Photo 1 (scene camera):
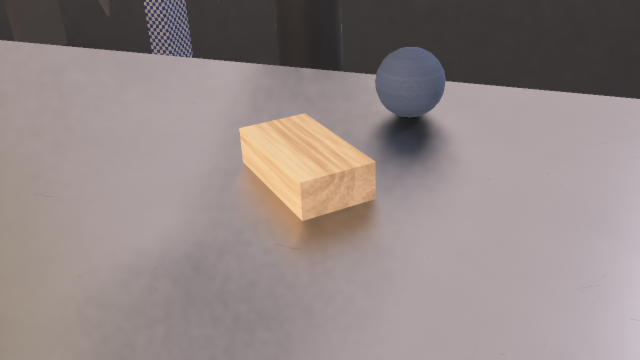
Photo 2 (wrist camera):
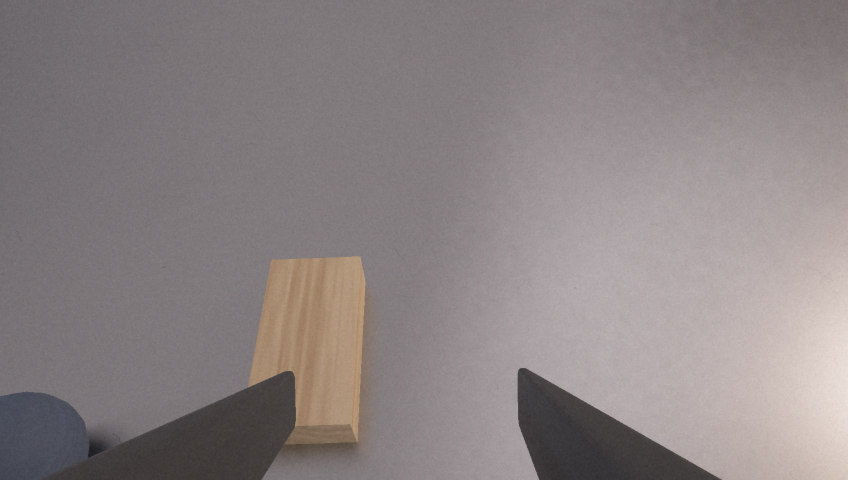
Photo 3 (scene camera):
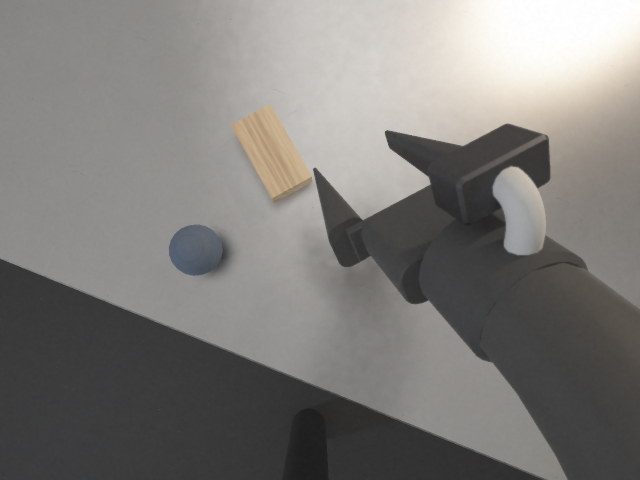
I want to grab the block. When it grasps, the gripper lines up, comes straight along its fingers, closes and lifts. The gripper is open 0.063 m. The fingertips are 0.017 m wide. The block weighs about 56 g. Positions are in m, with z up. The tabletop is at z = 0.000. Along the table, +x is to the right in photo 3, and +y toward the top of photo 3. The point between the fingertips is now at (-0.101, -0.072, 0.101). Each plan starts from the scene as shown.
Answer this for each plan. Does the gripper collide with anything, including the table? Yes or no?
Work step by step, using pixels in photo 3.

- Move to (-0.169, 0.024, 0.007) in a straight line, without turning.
Path of the gripper's tip: (352, 157) to (281, 95)
Height above the table: 0.101 m to 0.007 m
After 0.118 m, a finger hits the block at (267, 126).
Answer: Yes

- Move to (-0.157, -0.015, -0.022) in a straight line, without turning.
Path of the gripper's tip: (352, 157) to (293, 140)
Height above the table: 0.101 m to -0.022 m
After 0.088 m, a finger hits the block at (287, 165).
Answer: Yes

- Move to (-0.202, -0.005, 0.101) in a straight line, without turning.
Path of the gripper's tip: (352, 157) to (231, 77)
Height above the table: 0.101 m to 0.101 m
Nothing is in the way.
Answer: No

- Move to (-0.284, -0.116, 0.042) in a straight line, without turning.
Path of the gripper's tip: (352, 157) to (155, 220)
Height above the table: 0.101 m to 0.042 m
Nothing is in the way.
Answer: No

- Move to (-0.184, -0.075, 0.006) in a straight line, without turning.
Path of the gripper's tip: (352, 157) to (266, 187)
Height above the table: 0.101 m to 0.006 m
After 0.102 m, a finger hits the block at (312, 176).
Answer: Yes
